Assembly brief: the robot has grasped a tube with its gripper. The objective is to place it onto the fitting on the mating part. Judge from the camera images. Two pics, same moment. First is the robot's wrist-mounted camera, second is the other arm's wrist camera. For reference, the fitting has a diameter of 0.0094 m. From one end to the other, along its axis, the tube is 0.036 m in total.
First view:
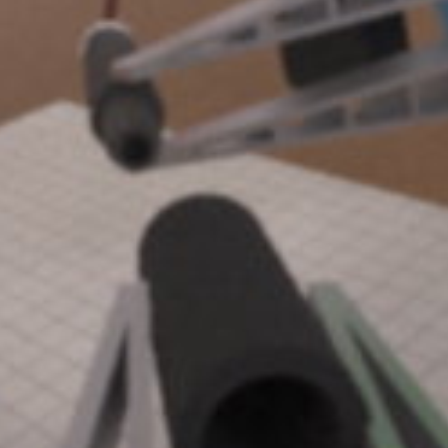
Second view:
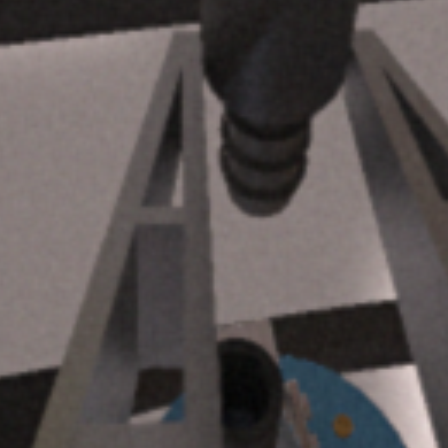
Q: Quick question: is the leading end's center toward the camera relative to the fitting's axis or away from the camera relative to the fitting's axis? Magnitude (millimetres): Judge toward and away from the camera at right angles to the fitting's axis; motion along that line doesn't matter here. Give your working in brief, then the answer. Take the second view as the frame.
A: The second view: leading end at x=237, y=389, fitting at x=260, y=184
The first view: leading end at x=203, y=257, fitting at x=136, y=149
Let g be the gap along the axis, d the offset away from the second view's camera, and s the offset to the right in the second view
s ≈ -0.3 mm
In the second view it looks 26.8 mm out along the axis: 0.44 g - 0.9 d = 26.8
In the first view it looks 3.7 mm across the axis (right is positive): -1.0 d + 0.07 s = 3.7
Solving: g = 53.3 mm, d = -3.7 mm
=> 3.7 mm toward
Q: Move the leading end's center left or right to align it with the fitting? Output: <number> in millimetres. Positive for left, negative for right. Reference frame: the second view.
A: -0.3
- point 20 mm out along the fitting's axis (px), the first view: x=145, y=185
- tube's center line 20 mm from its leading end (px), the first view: x=234, y=340
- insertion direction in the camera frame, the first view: [-0.11, -0.10, 0.99]
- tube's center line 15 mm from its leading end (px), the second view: x=234, y=423
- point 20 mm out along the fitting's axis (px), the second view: x=252, y=262
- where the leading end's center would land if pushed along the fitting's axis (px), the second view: x=253, y=217
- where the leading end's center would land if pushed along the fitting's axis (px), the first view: x=158, y=139
